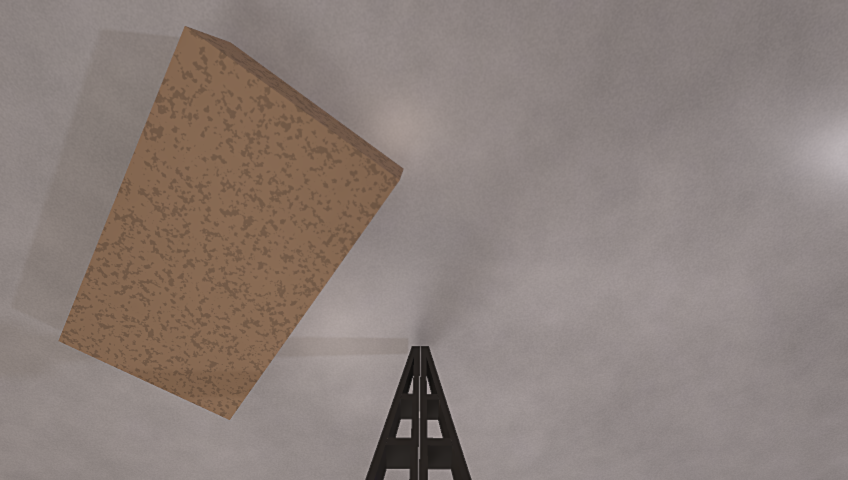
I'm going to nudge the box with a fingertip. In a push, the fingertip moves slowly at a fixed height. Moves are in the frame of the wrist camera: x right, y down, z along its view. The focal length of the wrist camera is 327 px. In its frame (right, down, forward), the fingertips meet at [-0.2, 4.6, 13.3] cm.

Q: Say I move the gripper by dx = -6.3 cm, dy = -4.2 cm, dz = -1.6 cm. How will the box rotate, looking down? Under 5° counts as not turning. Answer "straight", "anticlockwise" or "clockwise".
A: straight
